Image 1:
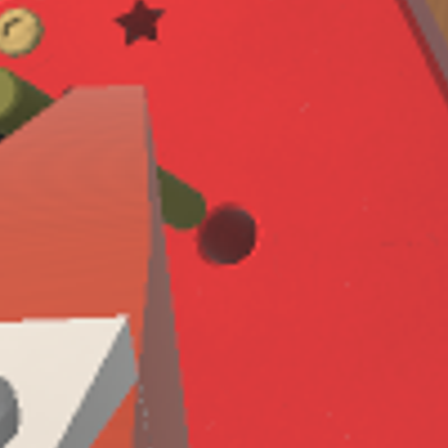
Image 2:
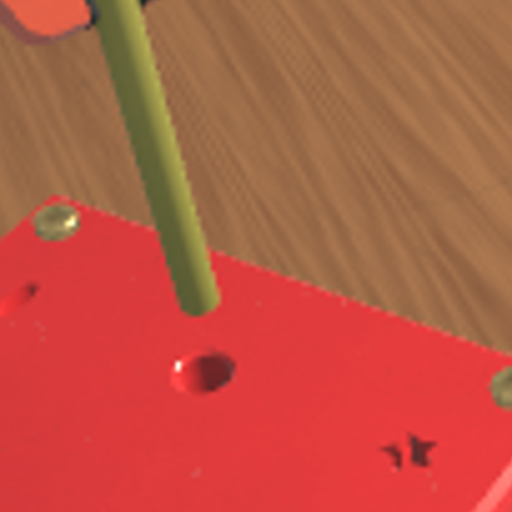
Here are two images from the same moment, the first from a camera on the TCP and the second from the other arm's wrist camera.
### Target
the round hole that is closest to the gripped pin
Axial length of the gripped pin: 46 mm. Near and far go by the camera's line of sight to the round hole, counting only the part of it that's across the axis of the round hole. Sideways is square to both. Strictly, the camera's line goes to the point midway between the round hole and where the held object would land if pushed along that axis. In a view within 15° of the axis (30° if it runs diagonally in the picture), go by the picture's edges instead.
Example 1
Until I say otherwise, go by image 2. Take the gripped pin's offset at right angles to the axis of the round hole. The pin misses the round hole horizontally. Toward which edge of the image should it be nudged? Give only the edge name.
left
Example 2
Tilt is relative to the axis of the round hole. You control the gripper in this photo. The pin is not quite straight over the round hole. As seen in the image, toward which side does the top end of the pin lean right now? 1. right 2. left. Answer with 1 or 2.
2
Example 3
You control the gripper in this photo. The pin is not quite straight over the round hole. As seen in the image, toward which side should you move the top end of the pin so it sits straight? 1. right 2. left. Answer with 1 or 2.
1
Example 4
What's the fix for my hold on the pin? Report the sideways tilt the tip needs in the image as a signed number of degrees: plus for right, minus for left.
-2.1°
